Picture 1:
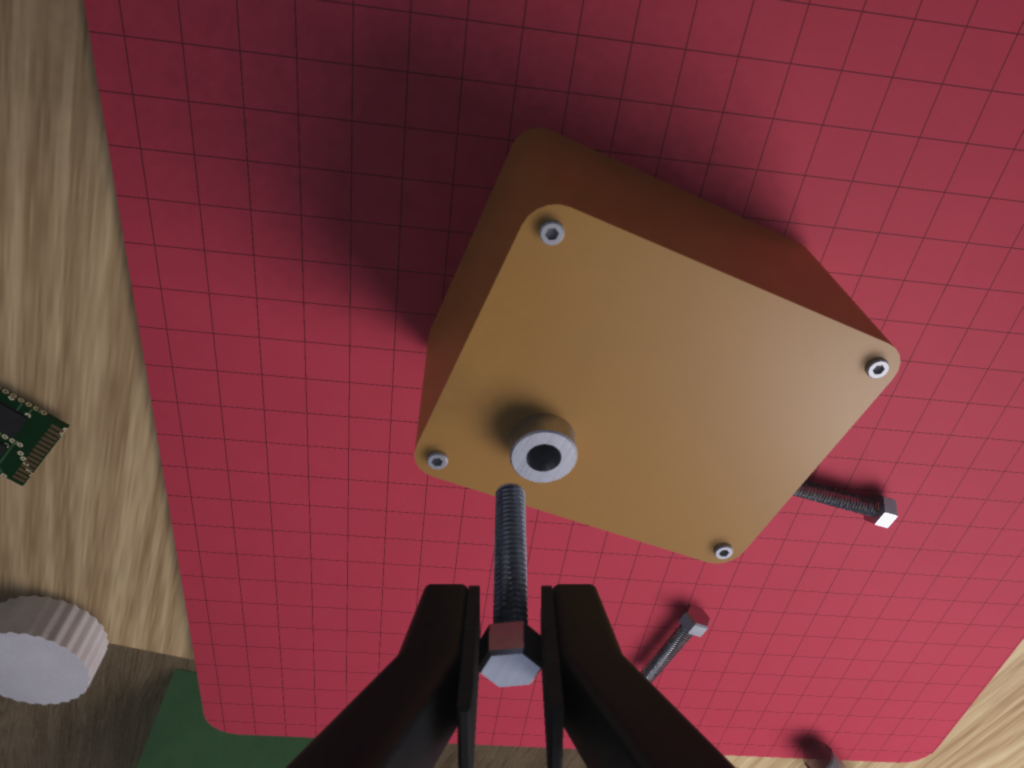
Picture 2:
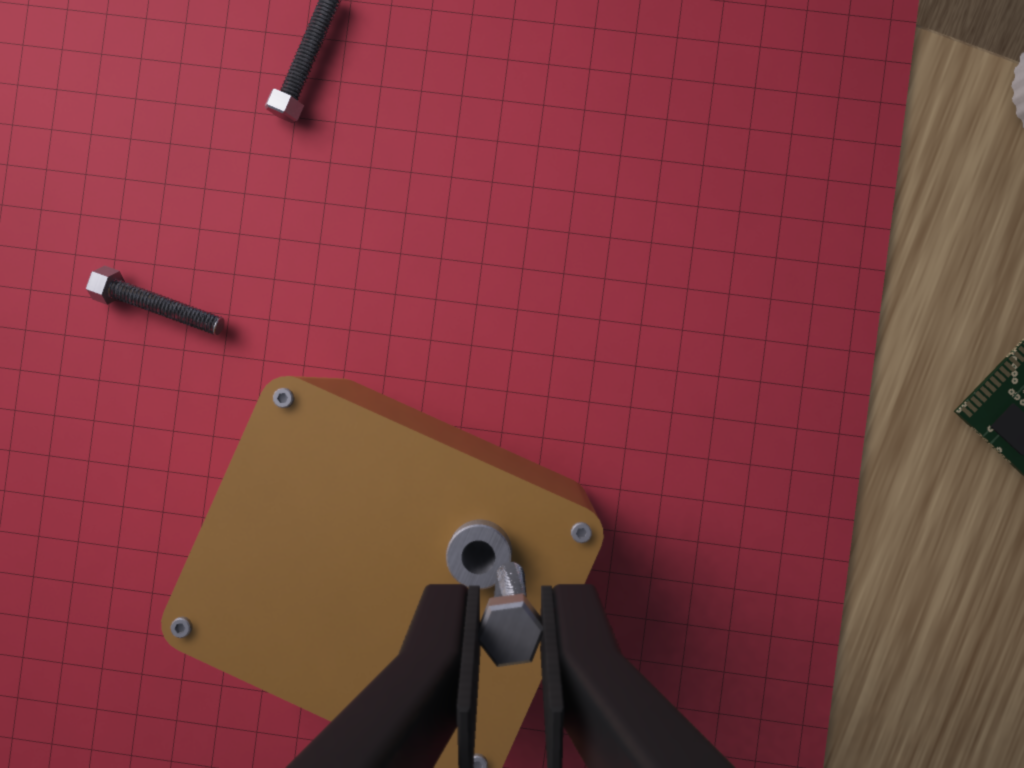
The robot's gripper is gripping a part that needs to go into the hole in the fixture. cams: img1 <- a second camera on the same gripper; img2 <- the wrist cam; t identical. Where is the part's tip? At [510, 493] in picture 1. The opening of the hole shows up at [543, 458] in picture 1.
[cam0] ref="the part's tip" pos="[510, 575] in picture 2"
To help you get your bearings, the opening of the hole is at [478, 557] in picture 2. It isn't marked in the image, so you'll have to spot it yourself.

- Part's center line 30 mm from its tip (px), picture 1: [510, 619]
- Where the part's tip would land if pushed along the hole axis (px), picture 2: [511, 562]
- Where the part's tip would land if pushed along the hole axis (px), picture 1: [508, 455]
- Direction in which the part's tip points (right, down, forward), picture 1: [0.00, -0.57, 0.82]
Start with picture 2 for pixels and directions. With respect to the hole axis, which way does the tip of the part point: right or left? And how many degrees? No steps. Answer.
Left, 2°
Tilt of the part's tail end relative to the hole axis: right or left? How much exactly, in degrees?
Right, 2°
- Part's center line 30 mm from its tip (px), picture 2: [510, 617]
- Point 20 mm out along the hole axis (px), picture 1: [550, 525]
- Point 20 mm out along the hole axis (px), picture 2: [470, 580]
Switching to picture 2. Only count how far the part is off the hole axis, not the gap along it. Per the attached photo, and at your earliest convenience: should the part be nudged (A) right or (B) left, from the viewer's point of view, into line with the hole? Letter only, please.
B
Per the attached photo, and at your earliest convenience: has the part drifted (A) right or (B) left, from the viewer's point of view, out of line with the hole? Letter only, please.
A
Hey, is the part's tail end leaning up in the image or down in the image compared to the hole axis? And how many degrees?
Up, 1°
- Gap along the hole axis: 12 mm
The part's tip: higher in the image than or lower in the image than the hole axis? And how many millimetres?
Lower, 1 mm
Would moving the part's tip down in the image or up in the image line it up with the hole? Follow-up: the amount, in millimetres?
Up, 1 mm
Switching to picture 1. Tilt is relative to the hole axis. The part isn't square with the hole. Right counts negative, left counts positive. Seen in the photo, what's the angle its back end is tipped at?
2°
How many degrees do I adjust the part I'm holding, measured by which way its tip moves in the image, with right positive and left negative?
-2°
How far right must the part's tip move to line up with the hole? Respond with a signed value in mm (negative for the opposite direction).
7
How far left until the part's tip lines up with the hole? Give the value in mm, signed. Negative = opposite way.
-7
